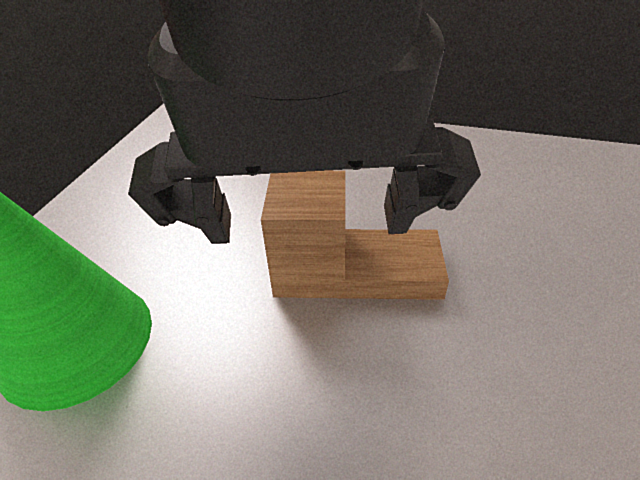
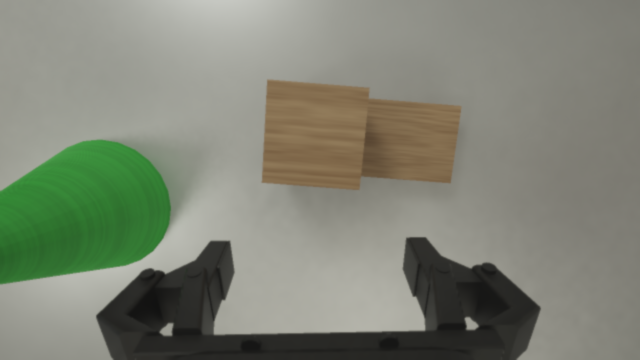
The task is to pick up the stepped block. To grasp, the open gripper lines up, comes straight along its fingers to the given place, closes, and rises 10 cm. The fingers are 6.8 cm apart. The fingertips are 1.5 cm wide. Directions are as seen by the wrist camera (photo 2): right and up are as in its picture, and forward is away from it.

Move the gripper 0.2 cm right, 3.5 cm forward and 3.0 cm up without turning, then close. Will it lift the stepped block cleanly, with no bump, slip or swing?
Yes.

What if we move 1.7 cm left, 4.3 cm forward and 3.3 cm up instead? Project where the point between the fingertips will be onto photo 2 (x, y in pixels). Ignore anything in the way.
(287, 173)

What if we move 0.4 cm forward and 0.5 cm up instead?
(318, 240)

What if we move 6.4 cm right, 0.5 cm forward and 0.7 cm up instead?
(474, 234)

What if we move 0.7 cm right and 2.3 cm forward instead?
(333, 243)
